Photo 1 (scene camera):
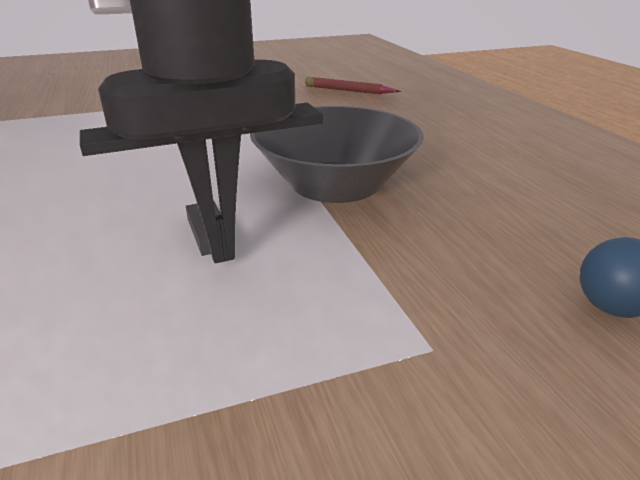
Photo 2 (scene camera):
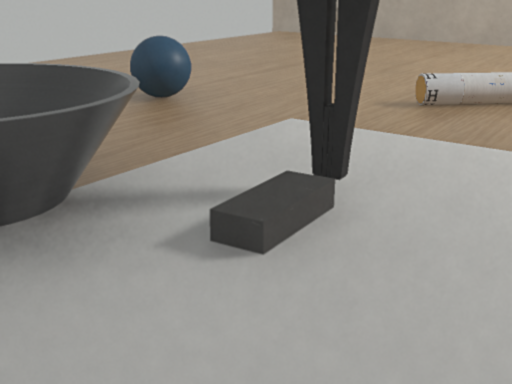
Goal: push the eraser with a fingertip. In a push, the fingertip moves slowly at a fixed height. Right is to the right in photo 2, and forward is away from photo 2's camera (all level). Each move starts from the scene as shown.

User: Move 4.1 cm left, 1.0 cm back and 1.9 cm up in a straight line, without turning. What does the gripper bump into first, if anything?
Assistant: Nothing

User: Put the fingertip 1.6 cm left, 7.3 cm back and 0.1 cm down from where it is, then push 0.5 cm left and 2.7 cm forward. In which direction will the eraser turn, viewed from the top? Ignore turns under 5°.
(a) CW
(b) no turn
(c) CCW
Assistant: a

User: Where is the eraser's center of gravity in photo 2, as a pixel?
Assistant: (276, 208)

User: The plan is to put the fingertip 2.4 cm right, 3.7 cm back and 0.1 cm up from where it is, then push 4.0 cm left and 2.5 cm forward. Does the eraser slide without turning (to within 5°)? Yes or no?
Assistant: No

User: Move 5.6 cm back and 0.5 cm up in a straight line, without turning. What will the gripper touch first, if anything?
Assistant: The eraser

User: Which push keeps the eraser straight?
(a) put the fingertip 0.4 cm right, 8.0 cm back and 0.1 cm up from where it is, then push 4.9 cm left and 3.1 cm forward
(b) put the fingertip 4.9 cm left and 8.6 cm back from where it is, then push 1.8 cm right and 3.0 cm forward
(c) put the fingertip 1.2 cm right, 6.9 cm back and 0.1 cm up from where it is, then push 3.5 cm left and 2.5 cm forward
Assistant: (b)

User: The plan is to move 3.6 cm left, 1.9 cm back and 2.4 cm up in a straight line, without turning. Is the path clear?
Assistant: Yes.

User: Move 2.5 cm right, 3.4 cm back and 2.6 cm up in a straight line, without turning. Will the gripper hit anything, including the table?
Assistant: No.

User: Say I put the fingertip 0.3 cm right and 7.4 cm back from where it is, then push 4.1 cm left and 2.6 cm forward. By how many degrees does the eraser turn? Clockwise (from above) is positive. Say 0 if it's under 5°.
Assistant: 40
